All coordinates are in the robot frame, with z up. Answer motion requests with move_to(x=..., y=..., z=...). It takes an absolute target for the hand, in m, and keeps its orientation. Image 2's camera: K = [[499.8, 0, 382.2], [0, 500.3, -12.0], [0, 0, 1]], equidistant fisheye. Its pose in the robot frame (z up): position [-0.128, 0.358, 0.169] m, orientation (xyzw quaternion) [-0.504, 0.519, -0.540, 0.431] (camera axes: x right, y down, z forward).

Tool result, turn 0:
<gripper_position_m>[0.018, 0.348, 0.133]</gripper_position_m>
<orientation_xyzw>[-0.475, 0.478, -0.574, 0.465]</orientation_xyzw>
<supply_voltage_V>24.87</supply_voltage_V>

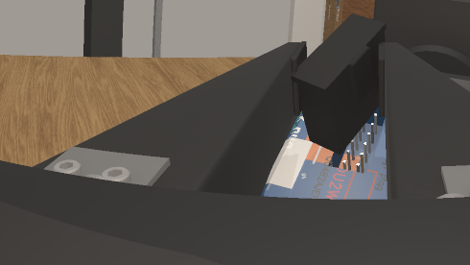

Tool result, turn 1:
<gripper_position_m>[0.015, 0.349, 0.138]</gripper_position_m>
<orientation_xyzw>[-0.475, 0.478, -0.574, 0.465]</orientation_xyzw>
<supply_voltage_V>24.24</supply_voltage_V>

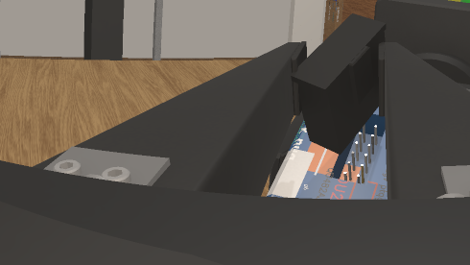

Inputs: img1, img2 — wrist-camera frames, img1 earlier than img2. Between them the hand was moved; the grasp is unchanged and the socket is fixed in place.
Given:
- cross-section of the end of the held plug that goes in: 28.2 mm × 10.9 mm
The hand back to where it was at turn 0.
move_to(x=0.018, y=0.348, z=0.133)
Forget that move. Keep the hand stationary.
move_to(x=0.015, y=0.349, z=0.138)
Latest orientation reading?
[-0.475, 0.478, -0.574, 0.465]
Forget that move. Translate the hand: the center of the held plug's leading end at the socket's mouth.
move_to(x=0.018, y=0.345, z=0.128)
